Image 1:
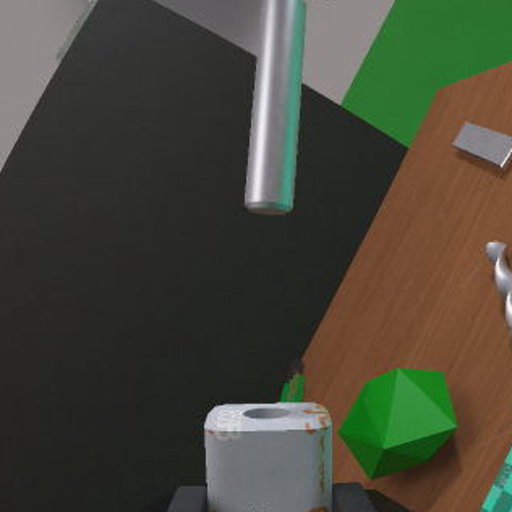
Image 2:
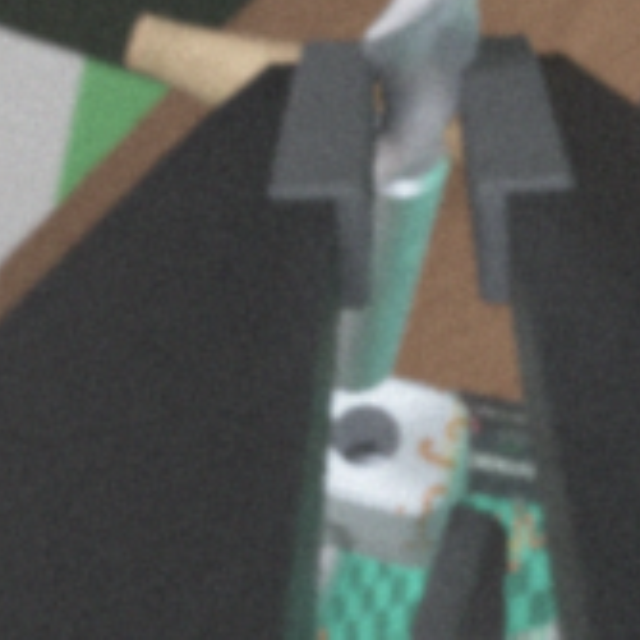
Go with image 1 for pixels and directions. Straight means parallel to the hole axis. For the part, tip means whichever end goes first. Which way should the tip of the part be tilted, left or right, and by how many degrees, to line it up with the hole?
Right, 6.2 degrees
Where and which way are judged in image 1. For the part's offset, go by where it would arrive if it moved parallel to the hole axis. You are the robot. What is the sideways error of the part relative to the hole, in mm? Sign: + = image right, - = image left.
+1.4 mm
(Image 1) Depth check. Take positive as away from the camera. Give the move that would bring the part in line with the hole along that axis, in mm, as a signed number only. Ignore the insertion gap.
+3.9
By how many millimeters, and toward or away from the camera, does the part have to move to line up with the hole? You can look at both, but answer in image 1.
3.9 mm away from the camera.
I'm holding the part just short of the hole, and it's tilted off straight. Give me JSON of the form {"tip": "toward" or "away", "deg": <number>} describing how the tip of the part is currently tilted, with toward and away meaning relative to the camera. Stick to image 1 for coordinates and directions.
{"tip": "toward", "deg": 6.9}
